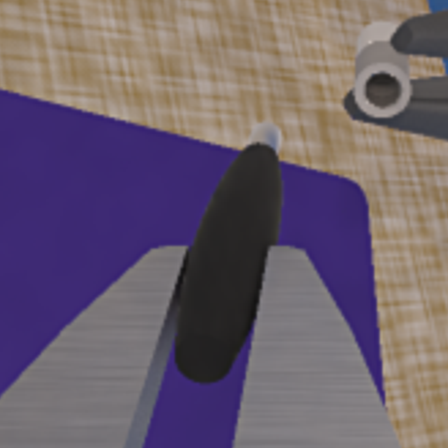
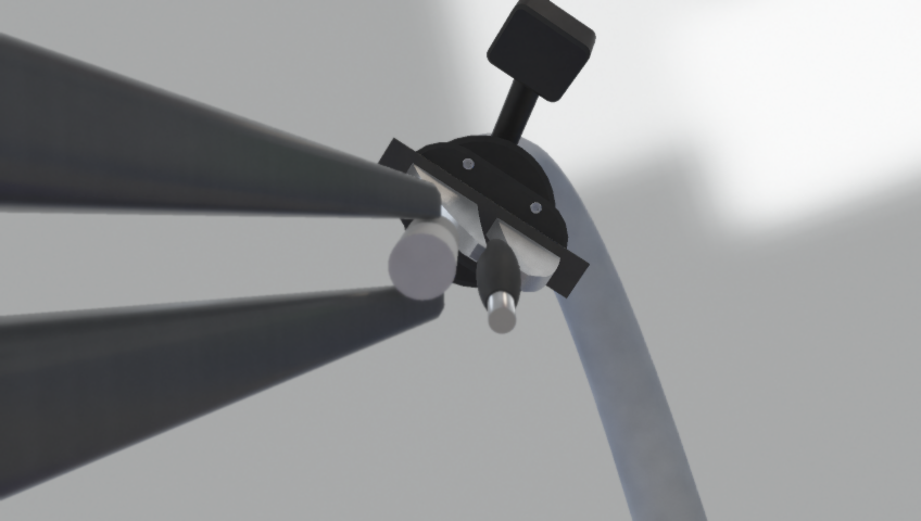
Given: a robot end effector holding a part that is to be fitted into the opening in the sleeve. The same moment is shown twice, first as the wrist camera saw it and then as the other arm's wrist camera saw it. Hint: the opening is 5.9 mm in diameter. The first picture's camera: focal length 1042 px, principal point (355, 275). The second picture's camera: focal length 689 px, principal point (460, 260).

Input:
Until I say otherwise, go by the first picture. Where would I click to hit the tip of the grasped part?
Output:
(266, 136)

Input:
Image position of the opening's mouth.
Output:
(382, 90)

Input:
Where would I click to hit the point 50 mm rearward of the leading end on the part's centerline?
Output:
(225, 280)

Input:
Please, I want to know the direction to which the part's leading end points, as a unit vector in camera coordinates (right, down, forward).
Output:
[0.02, -0.46, 0.89]

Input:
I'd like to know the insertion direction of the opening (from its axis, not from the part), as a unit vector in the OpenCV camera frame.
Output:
[0.02, -0.49, 0.87]

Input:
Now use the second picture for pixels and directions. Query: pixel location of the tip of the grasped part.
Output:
(502, 320)

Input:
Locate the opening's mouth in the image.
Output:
(431, 240)

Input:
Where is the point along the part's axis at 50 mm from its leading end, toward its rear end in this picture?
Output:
(497, 262)

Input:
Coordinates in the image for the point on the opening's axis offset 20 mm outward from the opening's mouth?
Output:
(437, 225)

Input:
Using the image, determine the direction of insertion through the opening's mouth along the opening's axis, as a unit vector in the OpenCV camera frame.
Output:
[-0.01, 0.18, -0.98]

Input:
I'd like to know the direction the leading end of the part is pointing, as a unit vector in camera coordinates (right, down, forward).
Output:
[-0.04, 0.21, -0.98]

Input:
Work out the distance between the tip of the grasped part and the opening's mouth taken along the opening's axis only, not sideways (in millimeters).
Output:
4.5 mm

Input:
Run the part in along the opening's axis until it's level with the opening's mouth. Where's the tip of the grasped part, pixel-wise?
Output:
(503, 327)

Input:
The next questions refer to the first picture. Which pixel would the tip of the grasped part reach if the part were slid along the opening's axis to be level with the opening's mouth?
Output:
(268, 126)

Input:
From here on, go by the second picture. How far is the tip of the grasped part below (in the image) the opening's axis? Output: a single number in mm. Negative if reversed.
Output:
15.3

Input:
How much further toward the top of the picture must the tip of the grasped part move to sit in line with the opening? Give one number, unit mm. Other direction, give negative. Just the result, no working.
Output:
15.3

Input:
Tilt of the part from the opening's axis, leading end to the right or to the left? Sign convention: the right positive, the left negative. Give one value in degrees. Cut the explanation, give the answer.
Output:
-1

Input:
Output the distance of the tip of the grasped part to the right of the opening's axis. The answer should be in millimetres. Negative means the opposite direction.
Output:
12.3

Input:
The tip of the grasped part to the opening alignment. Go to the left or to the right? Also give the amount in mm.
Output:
left, 12.3 mm

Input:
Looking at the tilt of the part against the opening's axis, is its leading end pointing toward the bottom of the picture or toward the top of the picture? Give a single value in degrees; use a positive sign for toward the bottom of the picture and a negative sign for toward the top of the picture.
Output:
2

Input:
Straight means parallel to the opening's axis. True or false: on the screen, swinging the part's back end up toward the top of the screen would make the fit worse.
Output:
True
